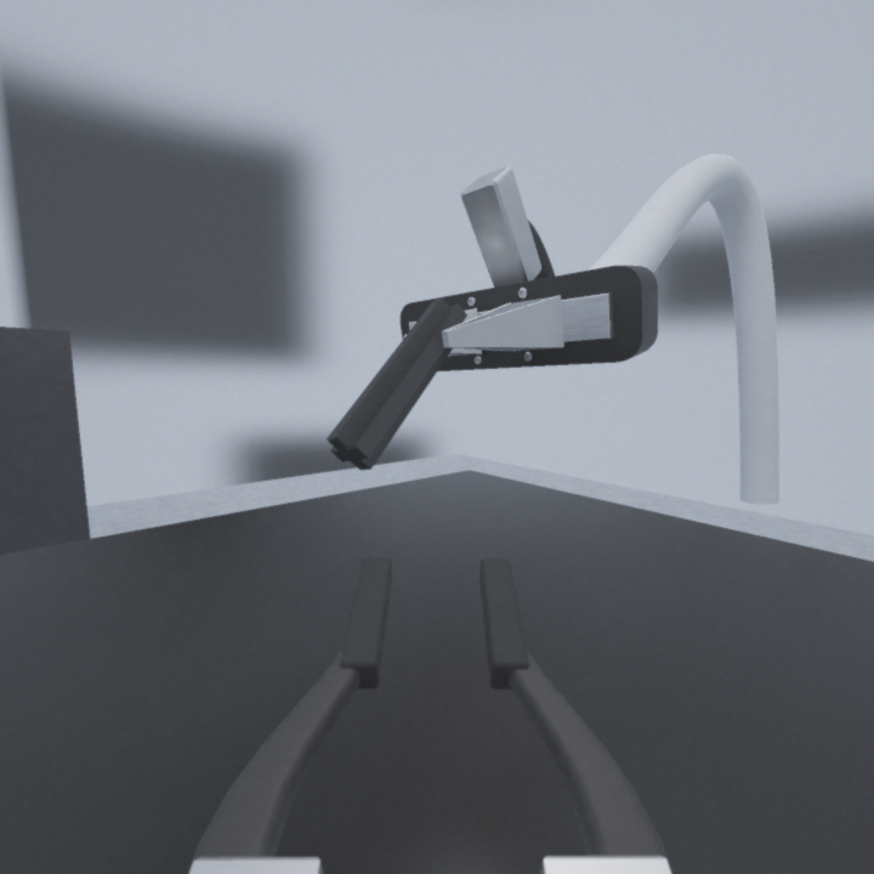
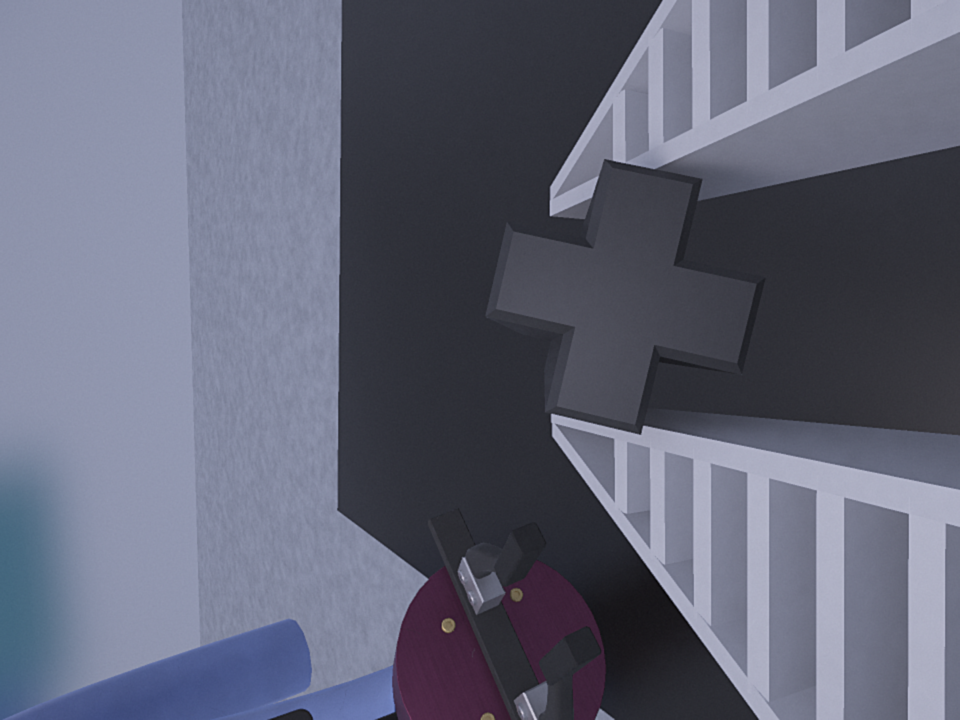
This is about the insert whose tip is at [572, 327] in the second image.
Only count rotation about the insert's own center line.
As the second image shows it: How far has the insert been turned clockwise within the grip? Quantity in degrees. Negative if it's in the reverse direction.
+13
